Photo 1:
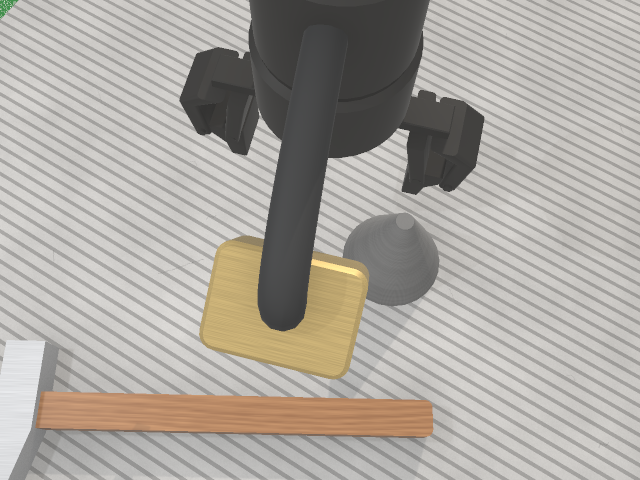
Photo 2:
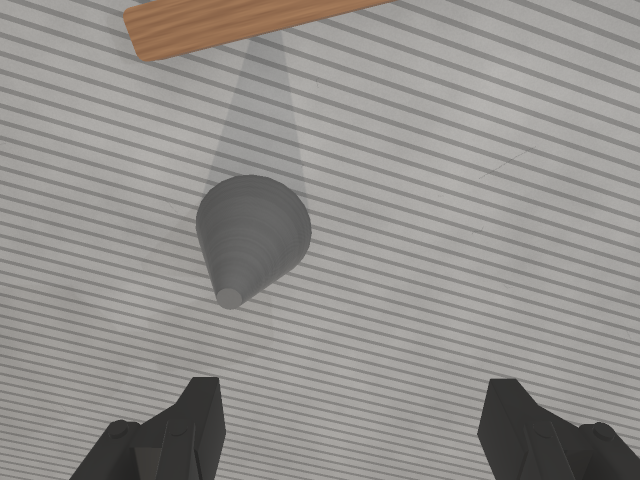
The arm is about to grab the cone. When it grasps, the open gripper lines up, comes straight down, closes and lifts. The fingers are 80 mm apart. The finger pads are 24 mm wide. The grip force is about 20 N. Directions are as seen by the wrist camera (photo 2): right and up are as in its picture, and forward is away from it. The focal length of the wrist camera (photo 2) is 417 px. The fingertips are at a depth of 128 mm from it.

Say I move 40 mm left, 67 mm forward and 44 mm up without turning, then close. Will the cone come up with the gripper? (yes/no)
yes

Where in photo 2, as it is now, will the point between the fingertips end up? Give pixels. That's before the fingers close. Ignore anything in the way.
(256, 256)

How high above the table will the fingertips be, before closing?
42 mm
